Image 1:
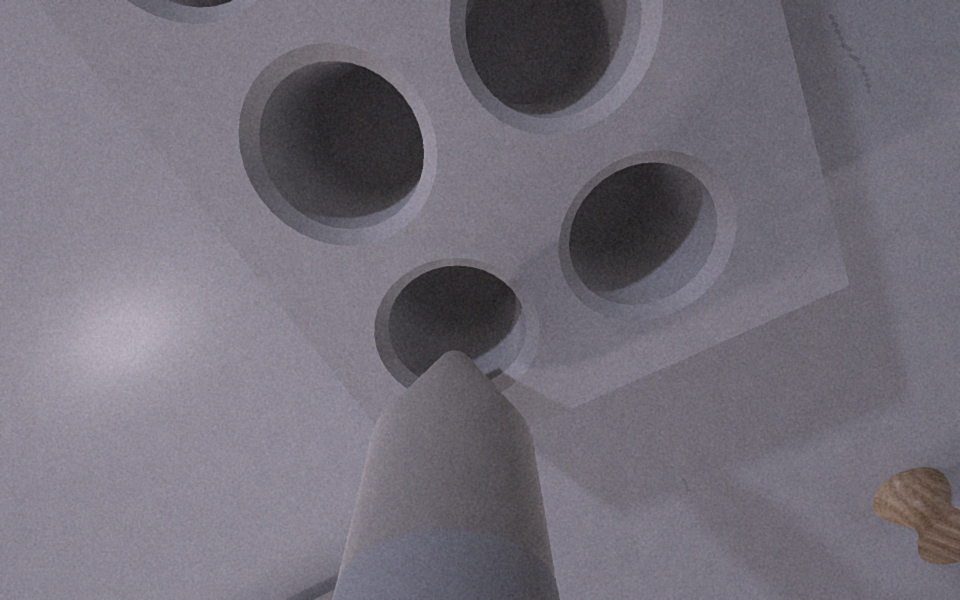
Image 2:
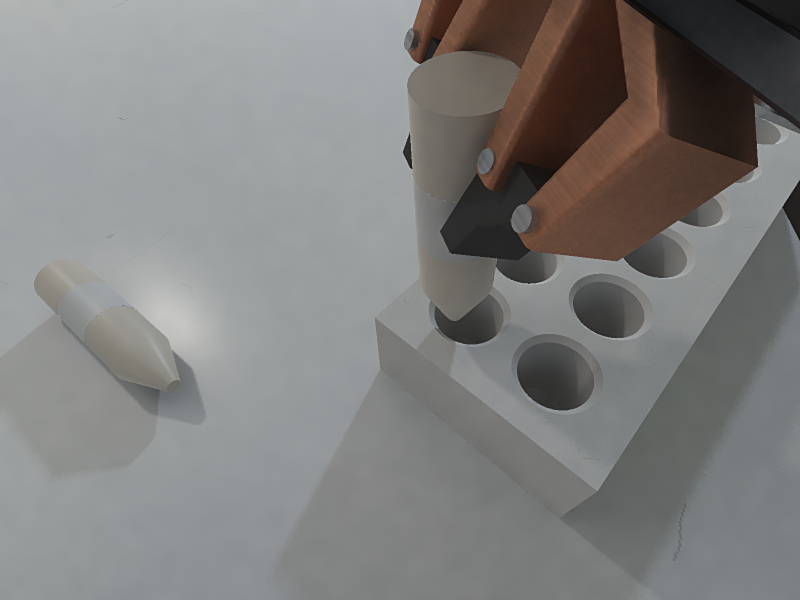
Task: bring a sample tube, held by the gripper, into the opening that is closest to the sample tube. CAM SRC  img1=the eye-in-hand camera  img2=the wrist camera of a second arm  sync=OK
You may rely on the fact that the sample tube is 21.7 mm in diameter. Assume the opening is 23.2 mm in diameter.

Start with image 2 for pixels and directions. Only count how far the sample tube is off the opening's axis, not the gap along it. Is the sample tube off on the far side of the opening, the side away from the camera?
No
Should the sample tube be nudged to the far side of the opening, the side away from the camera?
Yes
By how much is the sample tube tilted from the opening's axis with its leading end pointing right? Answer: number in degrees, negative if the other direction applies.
3
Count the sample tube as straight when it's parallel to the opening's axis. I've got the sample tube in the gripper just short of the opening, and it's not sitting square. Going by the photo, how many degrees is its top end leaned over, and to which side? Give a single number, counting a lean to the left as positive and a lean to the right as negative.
3°
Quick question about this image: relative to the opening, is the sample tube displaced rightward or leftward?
It's displaced leftward.
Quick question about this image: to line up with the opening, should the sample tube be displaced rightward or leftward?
It should be displaced rightward.
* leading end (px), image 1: (454, 363)
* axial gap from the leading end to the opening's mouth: 0.0003 m
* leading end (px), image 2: (454, 313)
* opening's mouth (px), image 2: (469, 311)
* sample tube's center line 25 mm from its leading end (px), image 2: (456, 266)
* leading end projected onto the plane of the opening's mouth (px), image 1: (454, 362)
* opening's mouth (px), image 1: (457, 335)
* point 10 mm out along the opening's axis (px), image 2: (473, 293)
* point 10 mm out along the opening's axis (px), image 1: (456, 368)
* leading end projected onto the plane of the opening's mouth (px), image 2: (454, 314)
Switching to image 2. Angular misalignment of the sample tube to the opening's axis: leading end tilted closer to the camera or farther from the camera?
farther
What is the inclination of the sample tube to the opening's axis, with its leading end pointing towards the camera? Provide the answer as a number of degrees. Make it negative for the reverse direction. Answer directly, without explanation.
-2
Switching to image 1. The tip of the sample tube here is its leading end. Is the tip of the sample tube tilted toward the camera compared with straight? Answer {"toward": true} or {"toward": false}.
{"toward": true}
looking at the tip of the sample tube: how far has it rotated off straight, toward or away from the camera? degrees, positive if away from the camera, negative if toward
-4°
